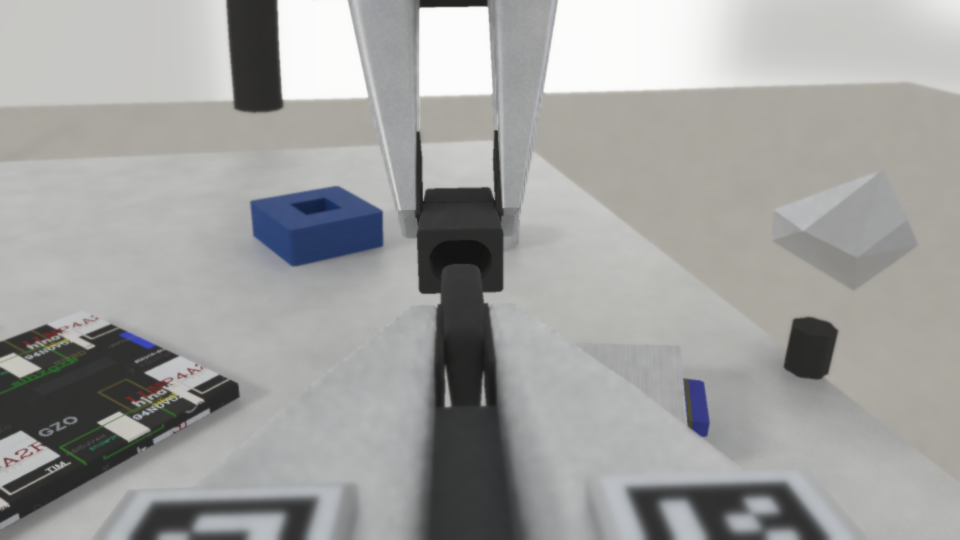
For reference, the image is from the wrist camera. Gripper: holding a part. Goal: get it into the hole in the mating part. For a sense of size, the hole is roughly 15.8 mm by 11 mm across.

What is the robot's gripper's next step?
It's lined up and straight, so push it straight in.
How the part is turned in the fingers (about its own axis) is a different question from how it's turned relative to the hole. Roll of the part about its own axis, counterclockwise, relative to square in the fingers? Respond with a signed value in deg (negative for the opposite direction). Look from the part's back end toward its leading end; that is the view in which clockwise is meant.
0
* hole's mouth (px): [460, 261]
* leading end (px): [460, 269]
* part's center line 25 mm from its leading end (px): [462, 300]
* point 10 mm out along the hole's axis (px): [461, 272]
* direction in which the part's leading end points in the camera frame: [-0.03, -0.26, 0.96]
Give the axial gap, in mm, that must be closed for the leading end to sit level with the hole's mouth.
Can't tell exactly from nearly end-on: roughly 0 to 21 mm. A side view would settle it.
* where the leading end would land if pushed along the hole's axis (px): [460, 261]
